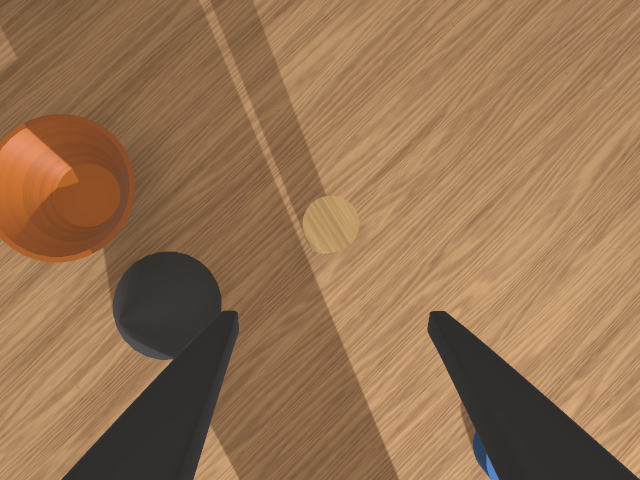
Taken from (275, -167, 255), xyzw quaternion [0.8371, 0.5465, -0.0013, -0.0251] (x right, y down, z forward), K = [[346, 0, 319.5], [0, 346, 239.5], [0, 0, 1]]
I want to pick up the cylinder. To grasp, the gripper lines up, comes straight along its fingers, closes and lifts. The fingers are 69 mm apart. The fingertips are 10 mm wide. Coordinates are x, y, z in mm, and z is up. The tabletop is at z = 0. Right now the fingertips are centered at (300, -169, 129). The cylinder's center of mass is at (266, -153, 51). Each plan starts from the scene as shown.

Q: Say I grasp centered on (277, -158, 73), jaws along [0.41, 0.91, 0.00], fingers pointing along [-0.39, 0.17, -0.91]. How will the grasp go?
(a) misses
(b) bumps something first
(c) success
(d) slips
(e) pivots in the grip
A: d

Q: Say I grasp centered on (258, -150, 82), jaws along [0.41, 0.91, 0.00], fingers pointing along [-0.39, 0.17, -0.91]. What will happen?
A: It's held firmly, and lifts cleanly.

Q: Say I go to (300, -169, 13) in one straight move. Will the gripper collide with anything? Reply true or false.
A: false

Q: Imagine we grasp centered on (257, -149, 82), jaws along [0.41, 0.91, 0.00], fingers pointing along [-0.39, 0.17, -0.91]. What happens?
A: It's held firmly, and lifts cleanly.

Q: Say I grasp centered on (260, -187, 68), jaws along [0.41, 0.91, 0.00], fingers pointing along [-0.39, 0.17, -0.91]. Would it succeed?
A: No

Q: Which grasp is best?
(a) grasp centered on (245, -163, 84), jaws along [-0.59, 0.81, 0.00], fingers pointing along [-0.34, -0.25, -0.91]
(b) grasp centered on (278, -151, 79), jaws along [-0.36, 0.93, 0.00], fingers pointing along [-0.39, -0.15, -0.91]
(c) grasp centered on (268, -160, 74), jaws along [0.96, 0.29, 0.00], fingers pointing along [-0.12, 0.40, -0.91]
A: (c)

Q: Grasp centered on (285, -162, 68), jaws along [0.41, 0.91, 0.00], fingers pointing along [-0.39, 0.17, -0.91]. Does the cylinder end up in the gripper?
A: No

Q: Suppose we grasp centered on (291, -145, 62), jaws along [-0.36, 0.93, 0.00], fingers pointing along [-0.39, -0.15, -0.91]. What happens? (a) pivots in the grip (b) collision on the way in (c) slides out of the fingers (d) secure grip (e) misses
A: e

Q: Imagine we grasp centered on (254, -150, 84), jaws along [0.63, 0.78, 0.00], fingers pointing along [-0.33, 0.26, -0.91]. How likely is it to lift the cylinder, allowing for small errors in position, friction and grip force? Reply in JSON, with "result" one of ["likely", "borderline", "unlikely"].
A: {"result": "likely"}

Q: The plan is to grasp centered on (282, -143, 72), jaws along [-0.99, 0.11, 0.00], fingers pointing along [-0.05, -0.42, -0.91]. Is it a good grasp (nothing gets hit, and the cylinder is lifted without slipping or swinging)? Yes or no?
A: No
